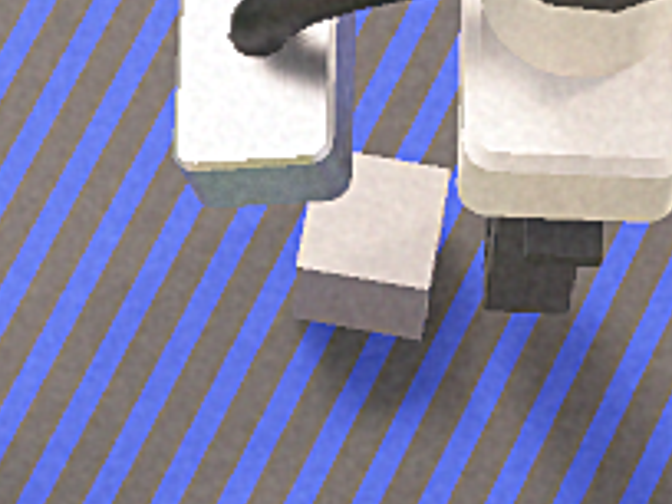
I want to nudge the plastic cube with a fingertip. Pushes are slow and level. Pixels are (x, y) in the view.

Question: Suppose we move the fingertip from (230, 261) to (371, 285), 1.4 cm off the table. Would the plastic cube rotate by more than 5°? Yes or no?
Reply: Yes

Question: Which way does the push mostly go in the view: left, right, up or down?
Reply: right
